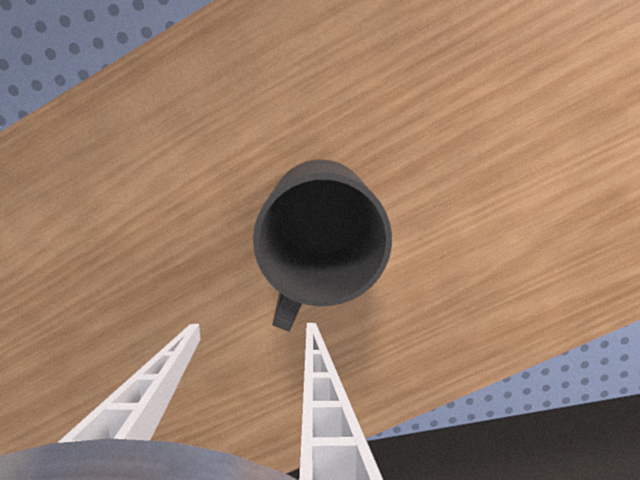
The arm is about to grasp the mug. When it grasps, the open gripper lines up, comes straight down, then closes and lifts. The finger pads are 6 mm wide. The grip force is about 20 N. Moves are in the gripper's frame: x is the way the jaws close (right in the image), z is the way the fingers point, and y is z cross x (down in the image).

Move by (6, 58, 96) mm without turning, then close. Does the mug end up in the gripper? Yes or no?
No
